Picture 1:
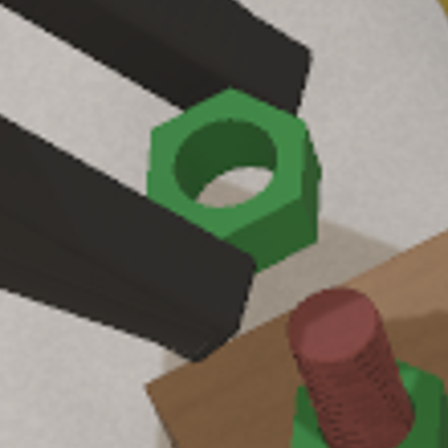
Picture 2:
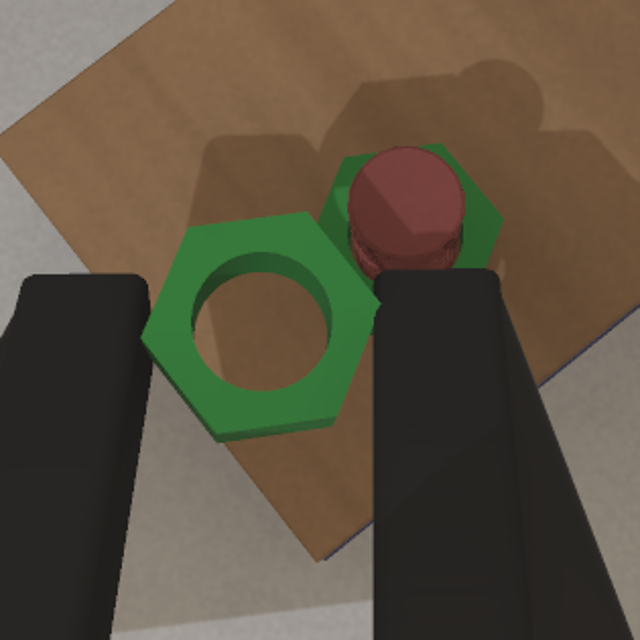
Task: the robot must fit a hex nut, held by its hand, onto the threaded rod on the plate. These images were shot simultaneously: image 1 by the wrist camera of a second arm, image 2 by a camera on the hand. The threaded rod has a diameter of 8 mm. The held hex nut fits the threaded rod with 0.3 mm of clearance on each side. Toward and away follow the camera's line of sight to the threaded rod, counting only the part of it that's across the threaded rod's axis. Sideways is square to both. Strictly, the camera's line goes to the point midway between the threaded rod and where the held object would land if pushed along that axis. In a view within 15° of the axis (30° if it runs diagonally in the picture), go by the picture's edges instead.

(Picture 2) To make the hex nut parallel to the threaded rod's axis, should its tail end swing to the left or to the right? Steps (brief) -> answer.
Leading end at (260, 337)
10 mm back along its center line: (262, 312)
If it were straight, that would be at (248, 320)
The difference has a component of 14.4 px to the right
At about 16.89 px/mm, that's 14.4 / 16.89 = 0.9 mm
Its tail end leans asin(0.9 / 10) = 5° that way, so its leading end points to the left
=> Left

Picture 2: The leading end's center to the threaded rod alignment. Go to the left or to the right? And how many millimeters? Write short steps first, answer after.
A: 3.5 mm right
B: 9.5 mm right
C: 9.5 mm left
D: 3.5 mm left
Leading end at (260, 337), threaded rod at (406, 201)
Gap along the axis ≈ 2.0 mm
Pushed straight on, it lands at (263, 340)
Its miss has a component of 142.8 px to the left
Scale that way ≈ 15.09 px/mm
Offset = 142.8 / 15.09 = 9.5 mm
=> B

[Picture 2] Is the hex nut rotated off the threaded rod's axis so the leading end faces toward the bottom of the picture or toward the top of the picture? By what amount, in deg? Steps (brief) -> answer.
Leading end at (260, 337)
10 mm back along its center line: (262, 312)
If it were straight, that would be at (248, 320)
The difference has a component of 7.5 px toward the top of the picture
At about 16.81 px/mm, that's 7.5 / 16.81 = 0.4 mm
Its tail end leans asin(0.4 / 10) = 2° that way, so its leading end points toward the bottom of the picture
=> Down, 2°

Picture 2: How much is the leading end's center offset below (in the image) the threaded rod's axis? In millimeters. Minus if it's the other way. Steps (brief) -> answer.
Leading end at (260, 337), threaded rod at (406, 201)
Gap along the axis ≈ 2.0 mm
Pushed straight on, it lands at (263, 340)
Its miss has a component of 138.7 px toward the bottom of the picture
Scale that way ≈ 14.95 px/mm
Offset = 138.7 / 14.95 = 9.3 mm
=> 9.3
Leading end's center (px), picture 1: (244, 210)
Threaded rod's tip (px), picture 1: (332, 322)
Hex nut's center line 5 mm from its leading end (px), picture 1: (230, 175)
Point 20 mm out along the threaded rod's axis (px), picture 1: (273, 161)
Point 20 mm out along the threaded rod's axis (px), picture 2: (408, 137)
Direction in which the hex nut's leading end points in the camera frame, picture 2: [-0.08, 0.21, 0.97]
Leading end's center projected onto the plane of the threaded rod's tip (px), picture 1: (250, 226)
